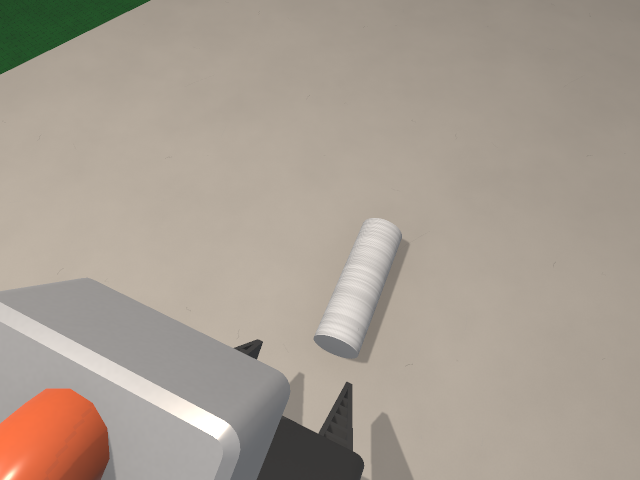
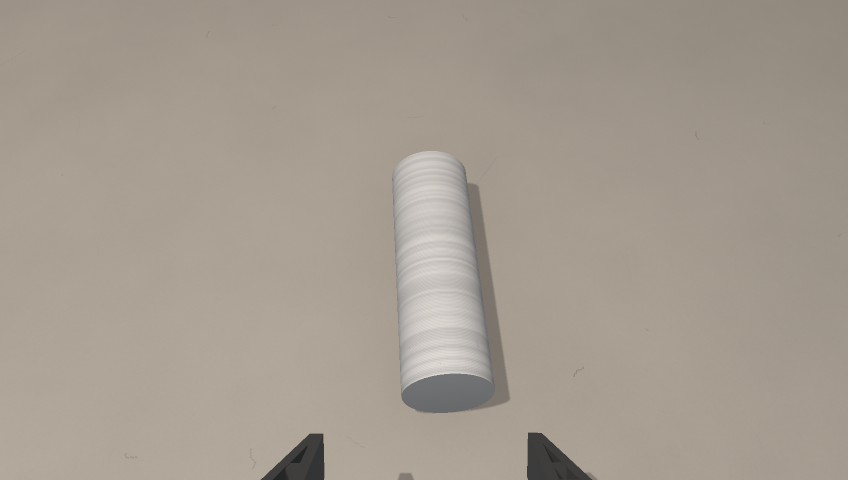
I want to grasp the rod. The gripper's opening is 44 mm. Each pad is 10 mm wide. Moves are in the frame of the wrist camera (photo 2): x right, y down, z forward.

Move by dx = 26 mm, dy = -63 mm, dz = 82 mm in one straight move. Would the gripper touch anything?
Yes

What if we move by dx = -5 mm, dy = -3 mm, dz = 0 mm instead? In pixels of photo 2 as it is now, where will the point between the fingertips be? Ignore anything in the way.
[404, 443]

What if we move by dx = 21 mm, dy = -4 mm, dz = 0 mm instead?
[523, 438]

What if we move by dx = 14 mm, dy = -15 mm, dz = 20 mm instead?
[482, 367]

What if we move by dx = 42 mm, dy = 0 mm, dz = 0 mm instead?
[619, 455]
